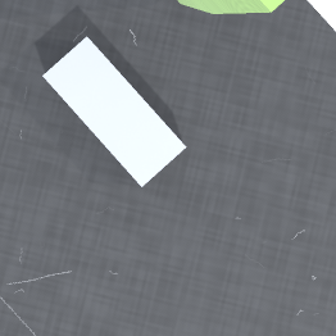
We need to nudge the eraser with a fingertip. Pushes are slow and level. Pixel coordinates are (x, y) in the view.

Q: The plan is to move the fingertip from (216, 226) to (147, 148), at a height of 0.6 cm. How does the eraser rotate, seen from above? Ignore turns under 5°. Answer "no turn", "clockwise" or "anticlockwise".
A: no turn
